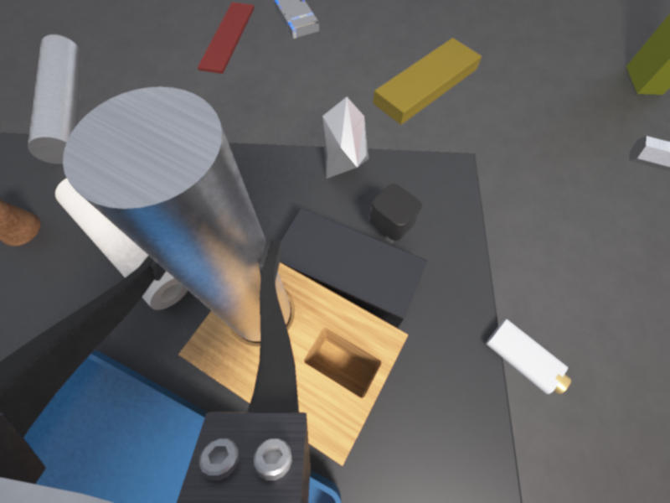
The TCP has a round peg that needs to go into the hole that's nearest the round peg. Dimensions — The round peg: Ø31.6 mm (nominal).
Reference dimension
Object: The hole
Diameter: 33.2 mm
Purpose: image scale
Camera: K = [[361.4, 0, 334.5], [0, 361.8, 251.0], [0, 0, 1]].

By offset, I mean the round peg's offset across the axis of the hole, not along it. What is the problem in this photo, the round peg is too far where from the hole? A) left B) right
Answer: B
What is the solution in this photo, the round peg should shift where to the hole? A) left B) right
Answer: A
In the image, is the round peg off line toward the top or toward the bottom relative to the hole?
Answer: Toward the bottom
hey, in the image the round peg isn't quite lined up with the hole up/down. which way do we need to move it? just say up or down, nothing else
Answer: up
